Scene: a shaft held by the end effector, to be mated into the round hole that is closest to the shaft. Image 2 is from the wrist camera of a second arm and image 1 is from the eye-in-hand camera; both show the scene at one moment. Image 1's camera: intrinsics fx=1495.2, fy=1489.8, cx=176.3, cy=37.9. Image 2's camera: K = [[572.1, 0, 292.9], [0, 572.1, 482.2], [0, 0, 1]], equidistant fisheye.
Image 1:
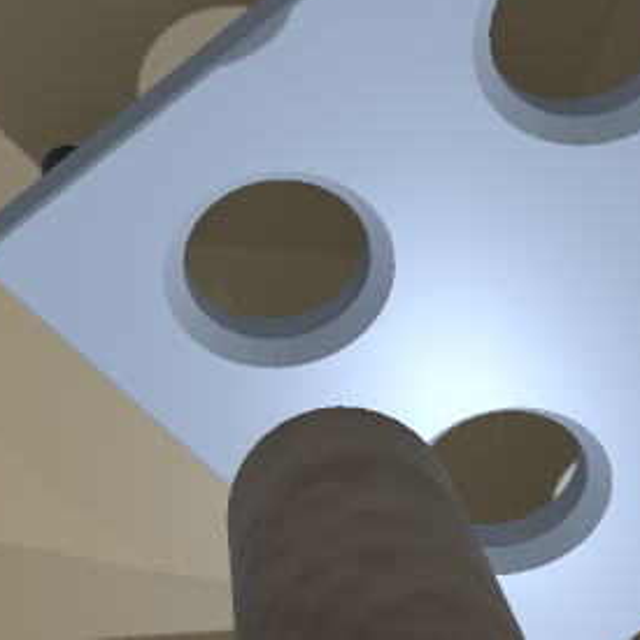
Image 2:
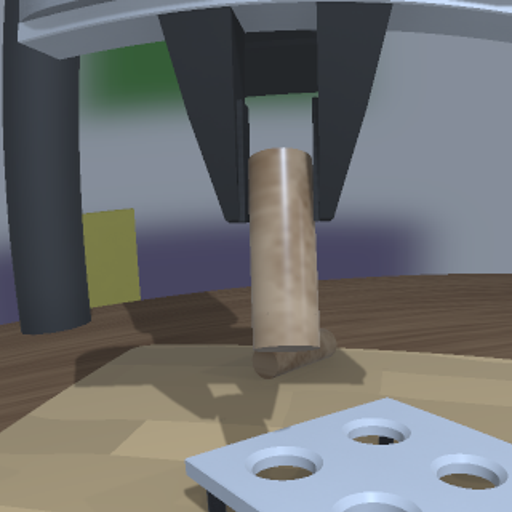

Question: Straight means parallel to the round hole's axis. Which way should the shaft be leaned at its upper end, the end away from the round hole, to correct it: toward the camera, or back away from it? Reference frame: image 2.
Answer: Toward the camera

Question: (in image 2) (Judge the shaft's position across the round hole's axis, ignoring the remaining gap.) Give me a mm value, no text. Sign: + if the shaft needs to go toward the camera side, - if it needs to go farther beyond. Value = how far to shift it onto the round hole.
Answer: -0.6

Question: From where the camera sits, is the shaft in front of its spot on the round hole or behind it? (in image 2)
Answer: in front

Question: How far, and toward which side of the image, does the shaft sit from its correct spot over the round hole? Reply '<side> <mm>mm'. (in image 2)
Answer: right 1.2mm

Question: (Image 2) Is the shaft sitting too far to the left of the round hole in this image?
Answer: No

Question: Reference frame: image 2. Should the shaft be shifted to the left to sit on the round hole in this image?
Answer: Yes
